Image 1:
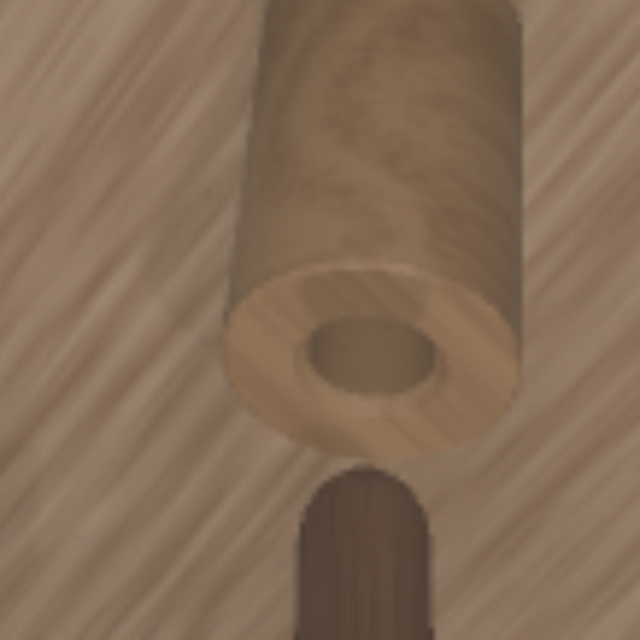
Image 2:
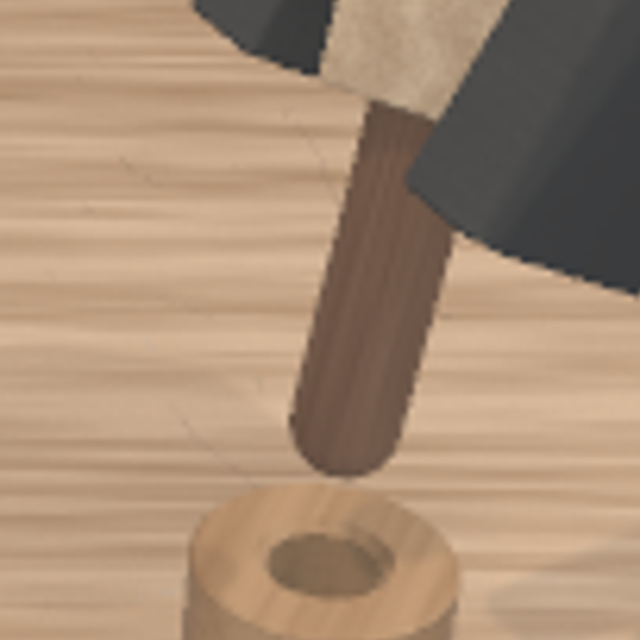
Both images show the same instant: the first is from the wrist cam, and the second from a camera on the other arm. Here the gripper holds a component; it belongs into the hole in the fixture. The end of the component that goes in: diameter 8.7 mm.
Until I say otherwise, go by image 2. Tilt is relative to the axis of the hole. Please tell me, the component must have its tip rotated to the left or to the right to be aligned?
To the right.
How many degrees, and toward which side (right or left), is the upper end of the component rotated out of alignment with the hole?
7° to the right
